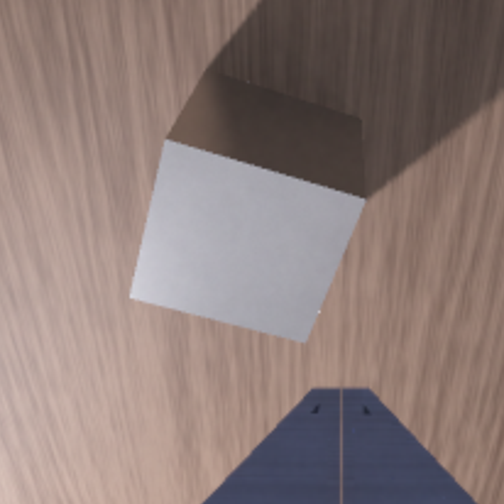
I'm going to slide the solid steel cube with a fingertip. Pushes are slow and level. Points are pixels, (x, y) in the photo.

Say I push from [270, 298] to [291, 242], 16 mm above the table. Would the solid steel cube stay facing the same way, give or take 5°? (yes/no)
no
